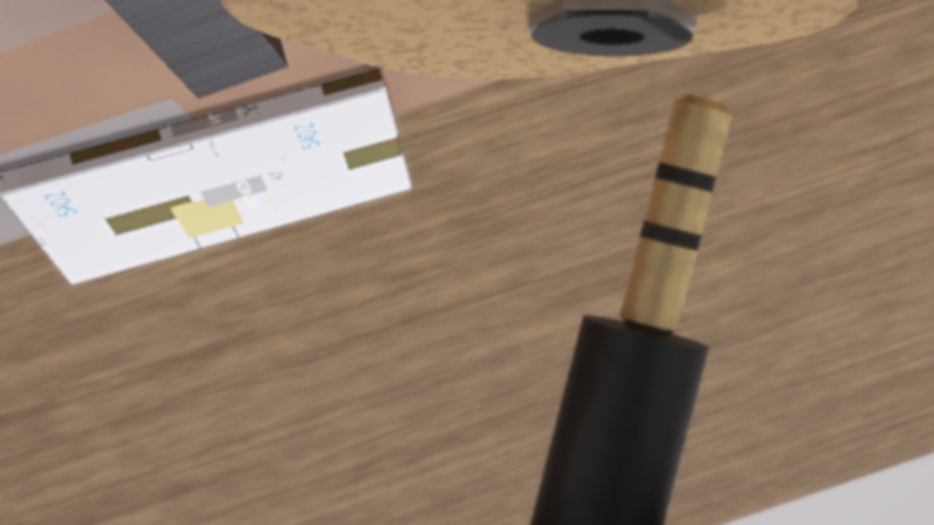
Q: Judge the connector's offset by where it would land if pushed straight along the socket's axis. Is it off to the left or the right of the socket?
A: right
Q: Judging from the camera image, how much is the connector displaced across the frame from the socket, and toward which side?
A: 5 mm toward the right
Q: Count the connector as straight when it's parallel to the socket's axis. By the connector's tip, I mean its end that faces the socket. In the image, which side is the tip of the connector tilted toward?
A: Right
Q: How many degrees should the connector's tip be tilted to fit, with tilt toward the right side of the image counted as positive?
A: -14.2°
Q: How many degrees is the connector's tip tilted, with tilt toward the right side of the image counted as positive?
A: 14.2°
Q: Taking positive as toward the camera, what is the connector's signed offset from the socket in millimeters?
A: -3 mm
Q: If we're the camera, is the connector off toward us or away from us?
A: away from us
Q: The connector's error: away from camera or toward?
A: Away from the camera.
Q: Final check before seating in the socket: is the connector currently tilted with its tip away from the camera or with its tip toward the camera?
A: It is tilted with its tip 10.1° toward the camera.
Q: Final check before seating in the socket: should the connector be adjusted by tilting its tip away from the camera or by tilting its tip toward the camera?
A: It should be adjusted by tilting its tip 10.1° away from the camera.
